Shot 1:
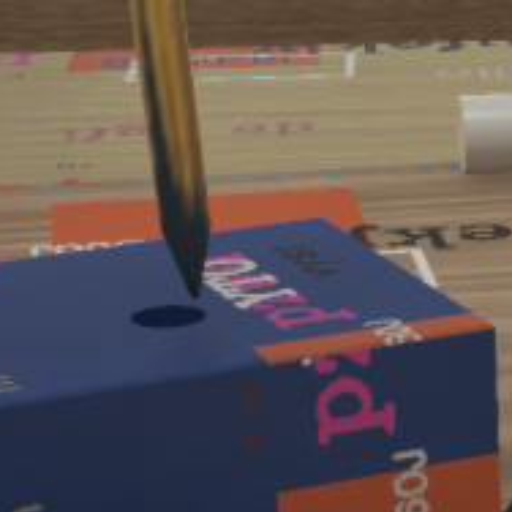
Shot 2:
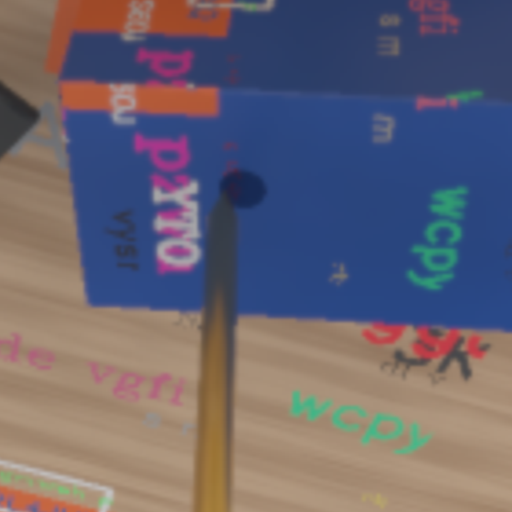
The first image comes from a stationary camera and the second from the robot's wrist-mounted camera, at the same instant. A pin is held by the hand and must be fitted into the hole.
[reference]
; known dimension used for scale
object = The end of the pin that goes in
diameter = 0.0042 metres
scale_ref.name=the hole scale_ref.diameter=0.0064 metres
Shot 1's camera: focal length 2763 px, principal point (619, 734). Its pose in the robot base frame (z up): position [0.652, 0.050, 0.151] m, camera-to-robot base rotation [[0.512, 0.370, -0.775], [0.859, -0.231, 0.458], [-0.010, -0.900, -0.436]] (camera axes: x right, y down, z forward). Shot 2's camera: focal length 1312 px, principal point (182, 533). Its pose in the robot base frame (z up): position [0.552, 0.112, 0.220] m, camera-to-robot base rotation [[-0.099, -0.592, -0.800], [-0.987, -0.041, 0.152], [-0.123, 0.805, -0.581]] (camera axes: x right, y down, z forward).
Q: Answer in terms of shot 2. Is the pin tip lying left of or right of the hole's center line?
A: left
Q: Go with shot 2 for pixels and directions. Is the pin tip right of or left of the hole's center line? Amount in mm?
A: 2.4 mm left
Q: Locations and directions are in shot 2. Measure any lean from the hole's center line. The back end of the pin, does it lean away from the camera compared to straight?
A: No
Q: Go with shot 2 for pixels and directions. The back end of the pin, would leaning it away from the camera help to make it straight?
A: Yes
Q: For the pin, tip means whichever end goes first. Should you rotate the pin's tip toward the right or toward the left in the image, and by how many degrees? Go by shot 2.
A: Toward the right, 4.1°
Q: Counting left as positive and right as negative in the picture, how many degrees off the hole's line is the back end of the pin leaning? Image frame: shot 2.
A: -4.1°
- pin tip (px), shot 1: (195, 297)
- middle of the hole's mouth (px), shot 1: (168, 316)
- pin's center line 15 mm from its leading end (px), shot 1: (172, 127)
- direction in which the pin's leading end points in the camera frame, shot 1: [0.04, 0.84, 0.55]
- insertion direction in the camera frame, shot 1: [0.01, 0.90, 0.44]
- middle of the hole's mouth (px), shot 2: (242, 189)
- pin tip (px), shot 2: (223, 193)
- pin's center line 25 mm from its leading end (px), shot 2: (219, 312)
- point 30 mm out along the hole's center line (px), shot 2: (218, 352)
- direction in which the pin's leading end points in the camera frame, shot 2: [0.04, -0.75, 0.66]
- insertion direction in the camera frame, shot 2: [0.12, -0.80, 0.58]
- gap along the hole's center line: 1.4 mm
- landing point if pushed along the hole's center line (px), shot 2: (224, 185)
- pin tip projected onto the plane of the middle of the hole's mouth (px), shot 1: (196, 314)
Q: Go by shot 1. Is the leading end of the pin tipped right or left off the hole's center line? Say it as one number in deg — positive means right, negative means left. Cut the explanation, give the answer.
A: 2.9
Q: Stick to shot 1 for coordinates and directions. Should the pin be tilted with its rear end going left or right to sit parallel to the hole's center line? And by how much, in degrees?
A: 2.9 degrees right
